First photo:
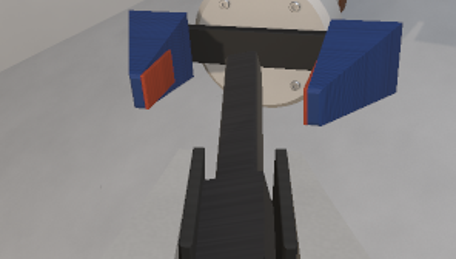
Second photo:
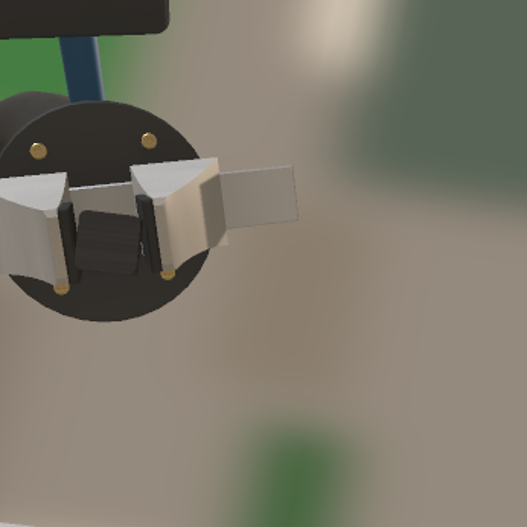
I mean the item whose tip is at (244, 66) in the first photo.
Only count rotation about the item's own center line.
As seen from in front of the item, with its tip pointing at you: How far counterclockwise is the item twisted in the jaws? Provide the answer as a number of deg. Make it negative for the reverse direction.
-14
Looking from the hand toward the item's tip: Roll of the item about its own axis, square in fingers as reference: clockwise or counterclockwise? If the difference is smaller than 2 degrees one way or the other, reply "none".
Counterclockwise
